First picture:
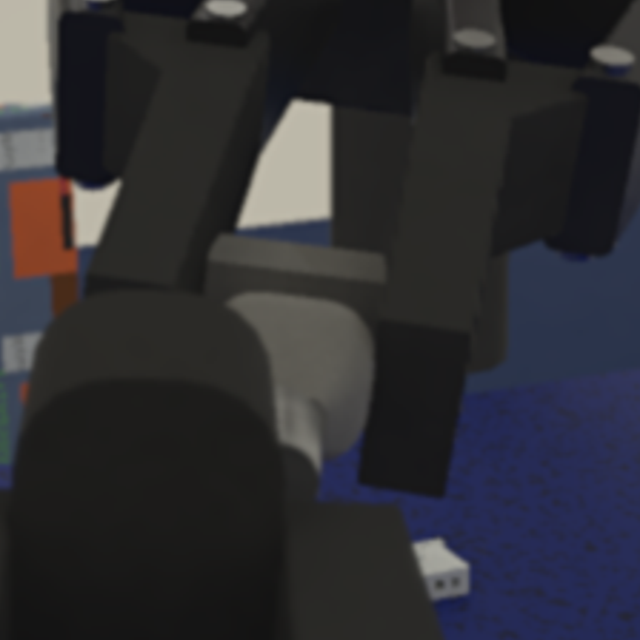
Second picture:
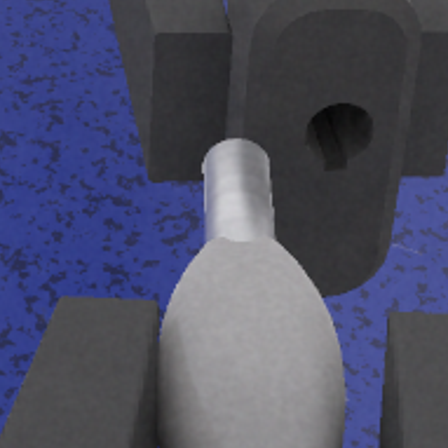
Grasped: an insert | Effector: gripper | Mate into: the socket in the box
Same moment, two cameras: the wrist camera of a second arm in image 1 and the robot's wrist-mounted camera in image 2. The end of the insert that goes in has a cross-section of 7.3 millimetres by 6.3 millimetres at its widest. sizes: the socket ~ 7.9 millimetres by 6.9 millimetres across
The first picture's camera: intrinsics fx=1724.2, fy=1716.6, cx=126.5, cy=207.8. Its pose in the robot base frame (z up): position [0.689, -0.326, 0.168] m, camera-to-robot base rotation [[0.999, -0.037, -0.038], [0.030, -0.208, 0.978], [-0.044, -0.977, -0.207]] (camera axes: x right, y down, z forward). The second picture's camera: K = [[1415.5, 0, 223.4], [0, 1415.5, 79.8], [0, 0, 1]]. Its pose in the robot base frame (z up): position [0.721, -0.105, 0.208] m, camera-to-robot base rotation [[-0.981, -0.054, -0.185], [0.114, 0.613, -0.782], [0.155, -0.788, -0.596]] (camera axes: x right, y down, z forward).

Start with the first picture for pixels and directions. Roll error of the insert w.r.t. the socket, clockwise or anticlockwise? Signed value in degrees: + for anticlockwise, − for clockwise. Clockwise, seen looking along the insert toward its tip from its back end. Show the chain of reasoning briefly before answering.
Across its tip, its midline runs from [237, 475] to [321, 486]
Matched to the socket, that would run from [236, 477] to [321, 484]
So it's rolled about 4° anticlockwise
So: +4
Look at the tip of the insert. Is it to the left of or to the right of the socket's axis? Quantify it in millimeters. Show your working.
Tip at [279, 480], socket at [134, 481]
Gap along the axis ≈ 3.0 mm
Pushed straight in, it lands at [281, 500]
Its miss has a component of 146.4 px to the right
Scale that way ≈ 13.92 px/mm
Offset = 146.4 / 13.92 = 10.5 mm
So: Right, 10.5 mm
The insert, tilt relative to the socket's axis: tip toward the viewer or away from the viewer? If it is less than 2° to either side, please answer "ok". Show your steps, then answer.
Tip at [279, 480]
50 mm back along its center line: [291, 311]
If it were straight, that would be at [249, 245]
The difference has a component of 65.6 px away from the viewer
At about 9.13 px/mm, that's 65.6 / 9.13 = 7.2 mm
Its back end leans asin(7.2 / 50) = 8° that way, so its tip points toward the viewer
So: Toward
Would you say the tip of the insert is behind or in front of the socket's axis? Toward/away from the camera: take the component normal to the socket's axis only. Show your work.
The first picture: tip at [279, 480], socket at [134, 481]
The second picture: tip at [235, 162], socket at [339, 133]
Let g be the gap along the axis, d the offset away from the first picture's camera, and s the offset to the right in the first picture
s ≈ 10.5 mm
In the first picture it looks 0.5 mm out along the axis: 0.47 g - 0.88 d + 0.08 s = 0.5
In the second picture it looks -0.8 mm out along the axis: 0.58 g + 0.72 d - 0.38 s = -0.8
Solving: g = 3.0 mm, d = 2.0 mm
So: Behind
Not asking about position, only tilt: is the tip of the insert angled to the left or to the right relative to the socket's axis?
Left
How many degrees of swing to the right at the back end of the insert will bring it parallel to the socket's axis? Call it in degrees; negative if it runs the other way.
-5
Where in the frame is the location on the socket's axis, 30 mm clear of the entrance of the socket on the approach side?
[141, 319]
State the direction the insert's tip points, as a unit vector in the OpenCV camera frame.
[-0.11, 0.19, -0.98]
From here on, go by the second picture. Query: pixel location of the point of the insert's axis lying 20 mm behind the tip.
[245, 319]
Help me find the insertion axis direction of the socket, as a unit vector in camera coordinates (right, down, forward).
[-0.13, -0.51, 0.85]
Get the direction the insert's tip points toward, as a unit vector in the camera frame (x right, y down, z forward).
[-0.03, -0.62, 0.78]
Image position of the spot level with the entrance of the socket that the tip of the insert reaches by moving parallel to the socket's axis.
[231, 145]
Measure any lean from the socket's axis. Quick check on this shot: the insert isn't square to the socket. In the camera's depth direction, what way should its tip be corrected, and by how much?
Away from the camera, 6°
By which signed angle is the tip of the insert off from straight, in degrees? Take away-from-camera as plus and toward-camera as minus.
-6°
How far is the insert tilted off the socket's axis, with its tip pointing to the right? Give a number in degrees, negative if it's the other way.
+8
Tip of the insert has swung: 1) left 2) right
2
